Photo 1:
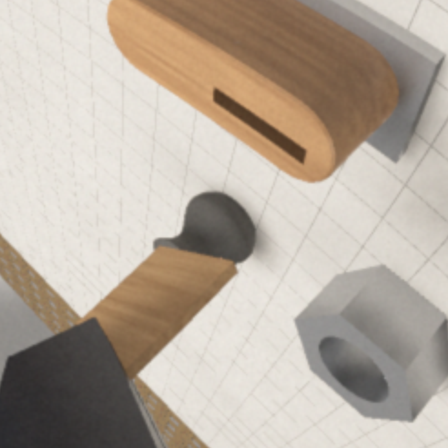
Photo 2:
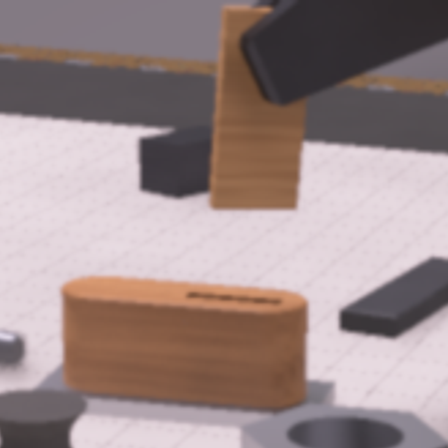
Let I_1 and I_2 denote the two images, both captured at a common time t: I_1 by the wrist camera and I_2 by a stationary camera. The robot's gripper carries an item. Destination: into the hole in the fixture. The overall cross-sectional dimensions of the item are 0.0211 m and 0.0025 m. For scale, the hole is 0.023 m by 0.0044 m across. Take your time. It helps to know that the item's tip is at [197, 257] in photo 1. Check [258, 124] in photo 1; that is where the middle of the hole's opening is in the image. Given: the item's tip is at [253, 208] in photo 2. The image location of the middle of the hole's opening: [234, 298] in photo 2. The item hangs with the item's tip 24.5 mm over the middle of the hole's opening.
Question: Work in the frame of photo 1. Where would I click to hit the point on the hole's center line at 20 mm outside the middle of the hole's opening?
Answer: [187, 183]

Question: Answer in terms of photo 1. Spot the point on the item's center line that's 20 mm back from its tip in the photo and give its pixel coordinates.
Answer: [123, 328]

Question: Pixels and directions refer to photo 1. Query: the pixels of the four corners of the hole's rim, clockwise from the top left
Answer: [213, 86], [307, 150], [303, 165], [212, 101]

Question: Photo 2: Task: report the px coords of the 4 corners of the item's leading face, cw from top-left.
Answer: [208, 207], [293, 207], [297, 209], [213, 210]

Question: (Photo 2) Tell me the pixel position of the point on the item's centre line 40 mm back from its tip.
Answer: [266, 28]

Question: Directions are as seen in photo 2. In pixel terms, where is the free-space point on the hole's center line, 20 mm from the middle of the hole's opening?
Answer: [234, 214]

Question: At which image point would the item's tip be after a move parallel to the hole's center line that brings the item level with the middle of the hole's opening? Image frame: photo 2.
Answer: [252, 313]

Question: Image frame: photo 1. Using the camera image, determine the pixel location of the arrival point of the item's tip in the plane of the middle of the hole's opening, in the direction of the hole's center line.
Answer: [279, 182]

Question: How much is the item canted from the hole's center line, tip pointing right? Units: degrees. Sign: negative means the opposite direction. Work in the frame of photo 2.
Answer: -4

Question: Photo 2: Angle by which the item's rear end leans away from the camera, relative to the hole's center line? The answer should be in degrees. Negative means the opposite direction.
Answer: 1

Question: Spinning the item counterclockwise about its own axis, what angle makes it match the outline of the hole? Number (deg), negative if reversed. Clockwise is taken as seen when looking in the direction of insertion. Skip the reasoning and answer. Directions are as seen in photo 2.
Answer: -37

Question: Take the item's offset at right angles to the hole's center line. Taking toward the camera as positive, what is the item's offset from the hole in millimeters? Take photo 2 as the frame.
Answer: 13.2 mm

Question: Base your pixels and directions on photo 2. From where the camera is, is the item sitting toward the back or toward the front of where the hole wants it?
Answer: front
